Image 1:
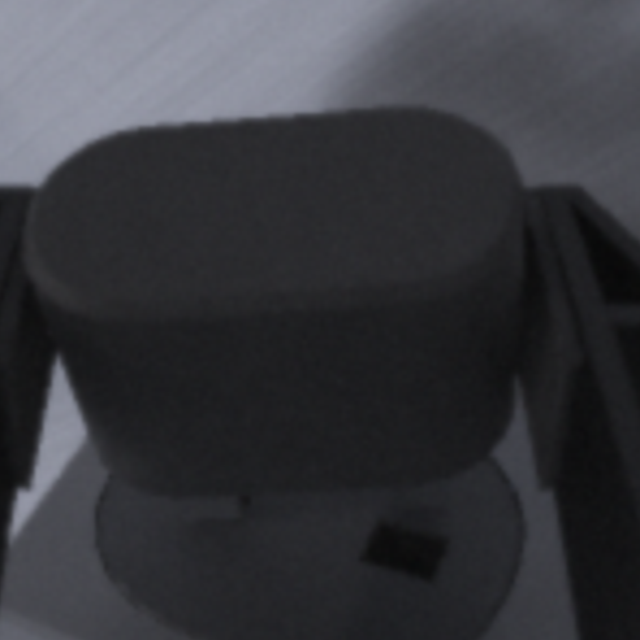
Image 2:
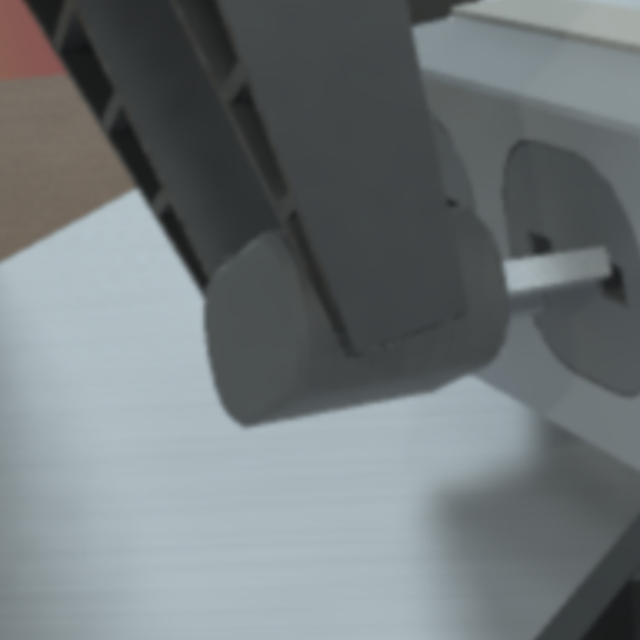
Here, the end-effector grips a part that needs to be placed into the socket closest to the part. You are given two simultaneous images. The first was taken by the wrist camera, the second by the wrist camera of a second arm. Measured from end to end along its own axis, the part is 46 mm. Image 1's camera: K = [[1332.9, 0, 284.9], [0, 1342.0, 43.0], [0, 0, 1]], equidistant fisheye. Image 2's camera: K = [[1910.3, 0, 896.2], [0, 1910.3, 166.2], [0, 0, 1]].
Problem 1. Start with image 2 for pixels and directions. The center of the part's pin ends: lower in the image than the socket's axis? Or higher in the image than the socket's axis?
lower

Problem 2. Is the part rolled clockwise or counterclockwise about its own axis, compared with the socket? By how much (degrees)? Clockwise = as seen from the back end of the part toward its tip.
24 degrees counterclockwise

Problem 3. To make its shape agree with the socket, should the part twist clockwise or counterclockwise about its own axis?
clockwise

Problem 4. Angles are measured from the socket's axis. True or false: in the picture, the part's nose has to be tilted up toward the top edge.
True

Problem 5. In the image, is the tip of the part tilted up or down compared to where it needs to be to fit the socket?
down

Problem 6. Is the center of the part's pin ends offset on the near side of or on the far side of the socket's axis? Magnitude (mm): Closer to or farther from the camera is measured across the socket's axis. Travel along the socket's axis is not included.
0.7 mm to the far side

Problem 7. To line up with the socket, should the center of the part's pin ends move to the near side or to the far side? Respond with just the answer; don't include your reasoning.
near side

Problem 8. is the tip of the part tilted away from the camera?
yes

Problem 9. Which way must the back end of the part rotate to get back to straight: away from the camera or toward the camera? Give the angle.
Away from the camera, 3°
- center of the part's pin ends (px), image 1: [316, 499]
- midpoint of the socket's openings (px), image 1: [308, 519]
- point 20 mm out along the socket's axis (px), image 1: [305, 393]
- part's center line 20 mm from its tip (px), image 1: [299, 391]
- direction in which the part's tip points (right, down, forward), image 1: [0.10, 0.77, 0.63]
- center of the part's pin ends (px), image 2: [568, 282]
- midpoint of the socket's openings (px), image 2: [574, 266]
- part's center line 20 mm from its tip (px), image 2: [438, 303]
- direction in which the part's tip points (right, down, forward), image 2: [0.80, -0.11, 0.59]
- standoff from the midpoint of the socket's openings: 1.3 mm
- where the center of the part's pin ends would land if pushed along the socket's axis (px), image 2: [576, 279]
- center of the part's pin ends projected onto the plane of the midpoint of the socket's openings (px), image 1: [316, 506]

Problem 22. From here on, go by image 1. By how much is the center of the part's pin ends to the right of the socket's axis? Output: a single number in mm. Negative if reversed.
0.9

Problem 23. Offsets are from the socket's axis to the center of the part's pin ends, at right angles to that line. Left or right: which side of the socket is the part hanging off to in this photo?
right
